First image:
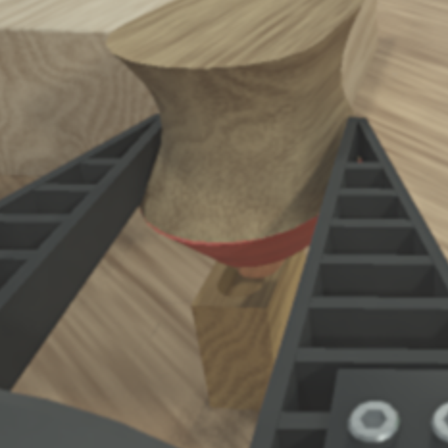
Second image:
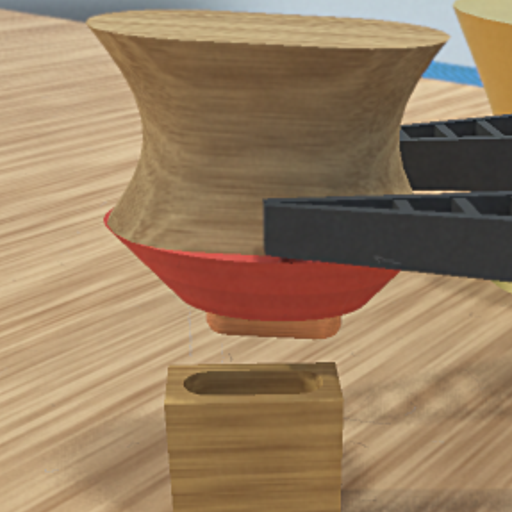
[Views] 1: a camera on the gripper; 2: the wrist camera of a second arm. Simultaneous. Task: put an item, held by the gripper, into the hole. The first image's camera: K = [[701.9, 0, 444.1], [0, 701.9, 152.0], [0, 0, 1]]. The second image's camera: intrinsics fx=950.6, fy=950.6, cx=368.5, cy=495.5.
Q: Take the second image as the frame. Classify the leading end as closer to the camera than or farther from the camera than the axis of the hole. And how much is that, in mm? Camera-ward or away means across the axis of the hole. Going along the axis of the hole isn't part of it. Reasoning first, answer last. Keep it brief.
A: The second image: leading end at (274, 327), hole at (253, 382)
The first image: leading end at (274, 244), hole at (251, 261)
Let g be the gap along the axis, d the offset away from the second image's camera, and s the offset to the right in the second image
s ≈ 3.9 mm
In the second image it looks 10.0 mm out along the axis: 0.89 g + 0.45 d - 0.01 s = 10.0
In the first image it looks 5.1 mm across the axis (right is positive): 0.93 d - 0.38 s = 5.1
Solving: g = 7.7 mm, d = 7.1 mm
So: 7.1 mm farther
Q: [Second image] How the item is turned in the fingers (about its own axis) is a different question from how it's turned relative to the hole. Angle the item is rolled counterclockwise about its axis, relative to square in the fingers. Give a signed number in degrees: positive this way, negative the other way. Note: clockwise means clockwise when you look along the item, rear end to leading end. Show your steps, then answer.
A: Across its leading end, its midline runs from (211, 324) to (337, 330)
Square in the fingers, that would run from (210, 329) to (336, 325)
So it's rolled about 12° clockwise
So: -12
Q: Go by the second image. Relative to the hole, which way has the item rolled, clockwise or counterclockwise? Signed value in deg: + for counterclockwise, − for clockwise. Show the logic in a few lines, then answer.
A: Across its leading end, its midline runs from (211, 324) to (337, 330)
Matched to the hole, that would run from (210, 328) to (336, 327)
So it's rolled about 8° clockwise
So: -8
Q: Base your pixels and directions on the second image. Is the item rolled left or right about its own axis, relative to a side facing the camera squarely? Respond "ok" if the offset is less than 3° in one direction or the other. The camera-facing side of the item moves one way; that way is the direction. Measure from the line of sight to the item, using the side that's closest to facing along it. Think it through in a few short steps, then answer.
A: Across its leading end, its midline runs from (211, 324) to (337, 330)
Square to the camera, that would run from (210, 327) to (337, 328)
So it's rolled about 6° left
So: left
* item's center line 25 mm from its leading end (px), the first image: (263, 139)
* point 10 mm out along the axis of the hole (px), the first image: (246, 223)
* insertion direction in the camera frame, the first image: [-0.01, 0.89, 0.46]
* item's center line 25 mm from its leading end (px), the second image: (272, 190)
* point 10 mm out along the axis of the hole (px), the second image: (252, 331)
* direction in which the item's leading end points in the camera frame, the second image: [-0.04, 0.84, 0.54]
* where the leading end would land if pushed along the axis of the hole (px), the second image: (274, 365)
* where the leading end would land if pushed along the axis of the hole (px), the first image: (277, 273)
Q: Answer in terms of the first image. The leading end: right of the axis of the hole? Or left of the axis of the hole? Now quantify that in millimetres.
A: 5.2 mm right
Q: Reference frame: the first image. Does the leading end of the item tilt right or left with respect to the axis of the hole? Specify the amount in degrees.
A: 0°
